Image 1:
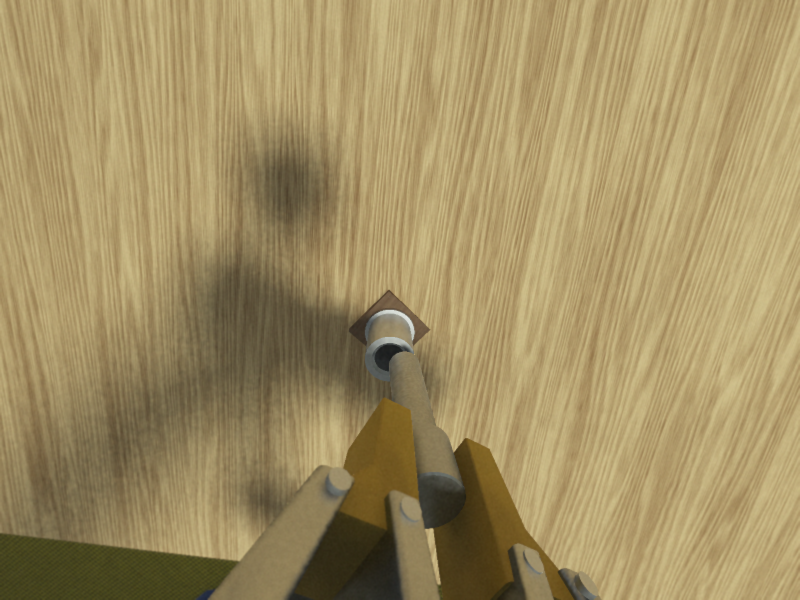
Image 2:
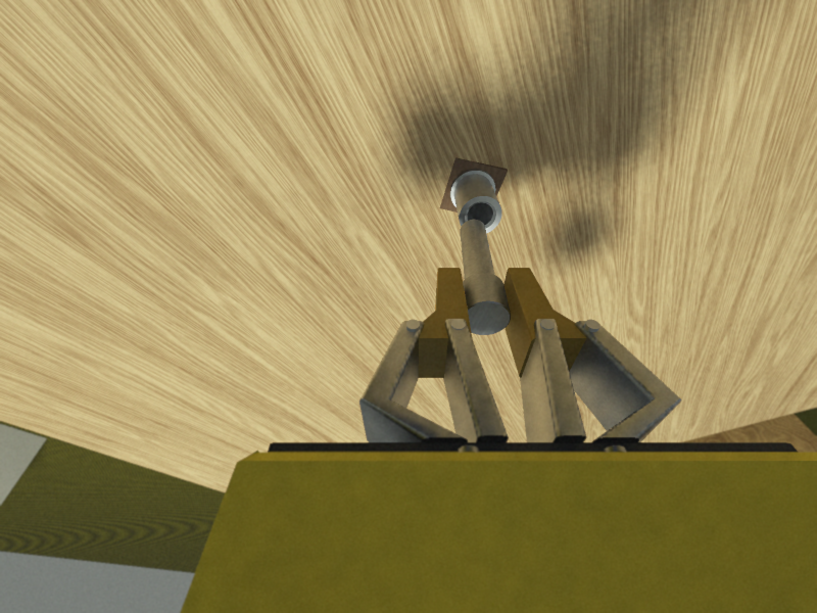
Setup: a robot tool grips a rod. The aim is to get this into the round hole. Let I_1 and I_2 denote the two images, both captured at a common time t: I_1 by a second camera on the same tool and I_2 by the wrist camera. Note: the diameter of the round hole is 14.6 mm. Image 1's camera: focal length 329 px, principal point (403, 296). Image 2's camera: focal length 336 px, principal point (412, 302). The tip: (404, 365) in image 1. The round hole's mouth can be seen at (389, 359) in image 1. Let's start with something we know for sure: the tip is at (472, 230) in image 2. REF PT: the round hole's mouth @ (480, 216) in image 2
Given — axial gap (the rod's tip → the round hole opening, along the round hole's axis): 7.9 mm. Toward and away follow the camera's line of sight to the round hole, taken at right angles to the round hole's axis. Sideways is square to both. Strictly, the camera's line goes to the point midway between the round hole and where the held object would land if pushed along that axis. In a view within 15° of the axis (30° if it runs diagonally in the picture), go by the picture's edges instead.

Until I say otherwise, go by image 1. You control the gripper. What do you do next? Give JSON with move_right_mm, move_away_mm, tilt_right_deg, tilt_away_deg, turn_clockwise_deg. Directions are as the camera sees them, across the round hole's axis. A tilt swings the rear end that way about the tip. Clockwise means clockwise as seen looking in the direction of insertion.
{"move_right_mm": -6.5, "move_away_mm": 1.1, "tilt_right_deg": -3, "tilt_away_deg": -1, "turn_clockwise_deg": 0}
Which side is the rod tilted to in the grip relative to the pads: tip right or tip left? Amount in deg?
3° left
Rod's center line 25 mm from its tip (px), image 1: (410, 399)
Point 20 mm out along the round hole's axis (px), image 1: (389, 382)
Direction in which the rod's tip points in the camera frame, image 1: [-0.09, -0.32, 0.94]
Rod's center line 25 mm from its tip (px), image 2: (476, 257)
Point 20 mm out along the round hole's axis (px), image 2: (486, 235)
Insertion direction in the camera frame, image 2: [0.00, -0.67, 0.74]
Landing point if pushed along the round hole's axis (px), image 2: (470, 223)
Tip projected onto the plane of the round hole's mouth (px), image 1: (403, 356)
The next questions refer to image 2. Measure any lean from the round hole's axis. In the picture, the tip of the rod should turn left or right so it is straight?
left
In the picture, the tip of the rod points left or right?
right
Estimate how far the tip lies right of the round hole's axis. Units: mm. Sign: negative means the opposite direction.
-6
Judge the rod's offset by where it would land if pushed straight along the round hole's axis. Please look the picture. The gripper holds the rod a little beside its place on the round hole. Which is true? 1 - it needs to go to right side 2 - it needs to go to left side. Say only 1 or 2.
1
